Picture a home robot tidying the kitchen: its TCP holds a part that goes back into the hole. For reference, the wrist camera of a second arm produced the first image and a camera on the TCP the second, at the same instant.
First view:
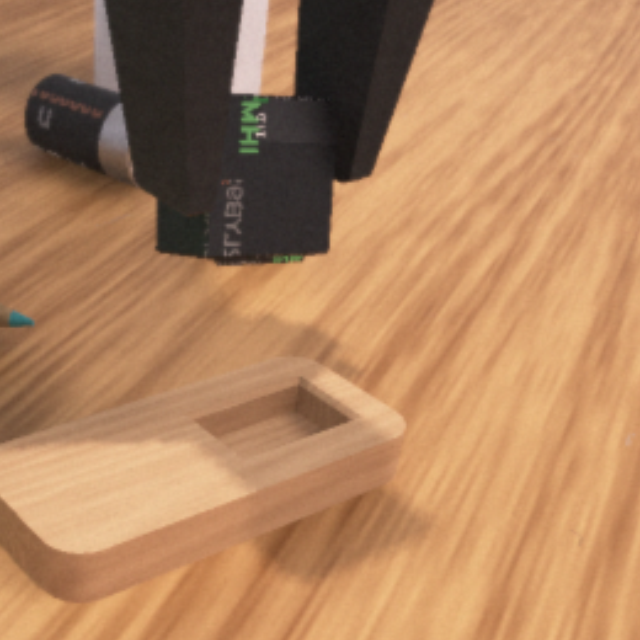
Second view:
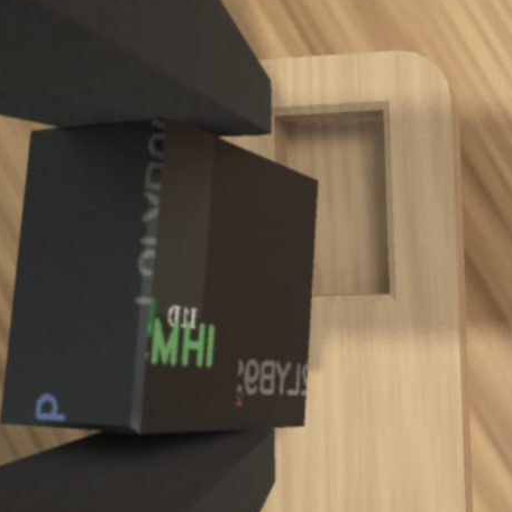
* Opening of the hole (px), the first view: x=273, y=415
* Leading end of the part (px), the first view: x=242, y=253
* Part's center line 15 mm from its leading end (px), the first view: x=246, y=166
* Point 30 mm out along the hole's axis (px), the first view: x=290, y=280
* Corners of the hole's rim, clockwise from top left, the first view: x=192, y=414, x=299, y=379, x=354, y=415, x=245, y=455
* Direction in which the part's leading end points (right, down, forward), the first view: [-0.02, 0.95, 0.31]
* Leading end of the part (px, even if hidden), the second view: x=254, y=302
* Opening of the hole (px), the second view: x=329, y=204
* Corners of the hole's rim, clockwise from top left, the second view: x=271, y=115, x=381, y=108, x=388, y=294, x=278, y=298
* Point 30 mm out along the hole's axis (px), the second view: x=268, y=192
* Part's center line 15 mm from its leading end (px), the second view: x=165, y=286
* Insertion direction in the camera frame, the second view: [0.14, -0.01, 0.99]
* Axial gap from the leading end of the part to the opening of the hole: 38.3 mm
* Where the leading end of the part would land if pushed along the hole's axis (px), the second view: x=335, y=287
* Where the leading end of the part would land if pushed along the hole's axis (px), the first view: x=225, y=433

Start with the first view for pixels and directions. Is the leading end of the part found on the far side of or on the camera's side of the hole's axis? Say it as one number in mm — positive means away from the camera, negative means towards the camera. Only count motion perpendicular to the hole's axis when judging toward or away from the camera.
-9.0

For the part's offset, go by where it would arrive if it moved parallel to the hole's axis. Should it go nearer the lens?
No

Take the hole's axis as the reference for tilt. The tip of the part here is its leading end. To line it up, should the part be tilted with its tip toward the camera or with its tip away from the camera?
Tilt it 19° with its tip away from the camera.

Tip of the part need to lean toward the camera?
No

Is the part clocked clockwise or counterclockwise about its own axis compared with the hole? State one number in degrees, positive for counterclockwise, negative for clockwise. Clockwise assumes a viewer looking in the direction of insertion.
-2

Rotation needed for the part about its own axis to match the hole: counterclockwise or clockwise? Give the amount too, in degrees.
2° counterclockwise
